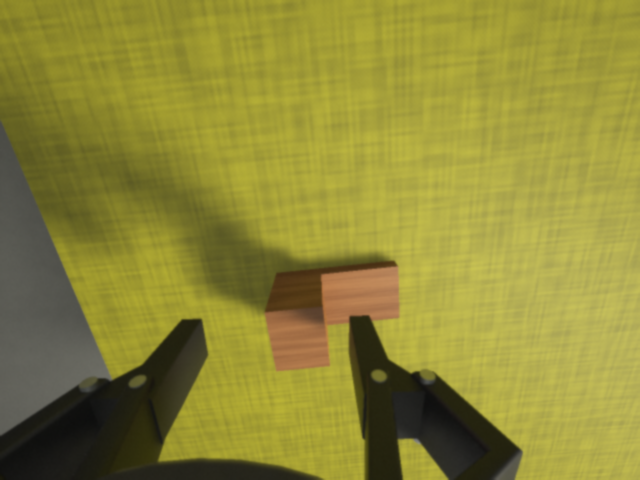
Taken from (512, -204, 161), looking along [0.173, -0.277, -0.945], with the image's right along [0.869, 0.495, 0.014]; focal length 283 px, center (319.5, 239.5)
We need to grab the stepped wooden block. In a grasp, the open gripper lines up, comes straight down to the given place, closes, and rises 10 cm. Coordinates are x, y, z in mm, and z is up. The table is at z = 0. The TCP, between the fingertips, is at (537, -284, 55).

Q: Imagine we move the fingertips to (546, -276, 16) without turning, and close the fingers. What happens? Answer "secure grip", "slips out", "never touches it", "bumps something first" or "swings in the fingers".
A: secure grip
